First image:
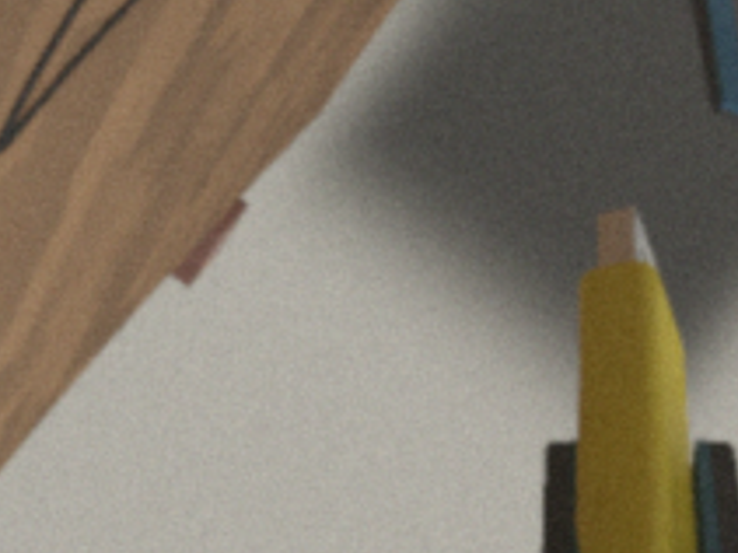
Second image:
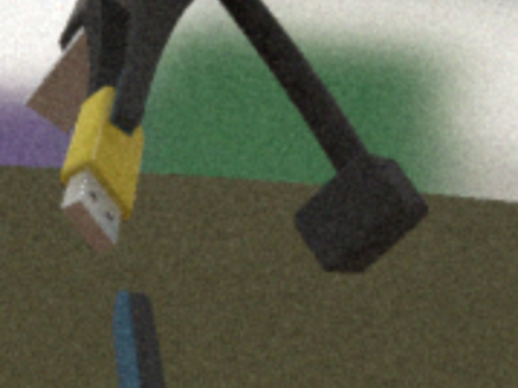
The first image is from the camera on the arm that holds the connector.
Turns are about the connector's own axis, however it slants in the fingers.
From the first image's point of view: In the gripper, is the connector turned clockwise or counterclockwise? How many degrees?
counterclockwise, 18°
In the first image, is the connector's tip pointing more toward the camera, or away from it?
away
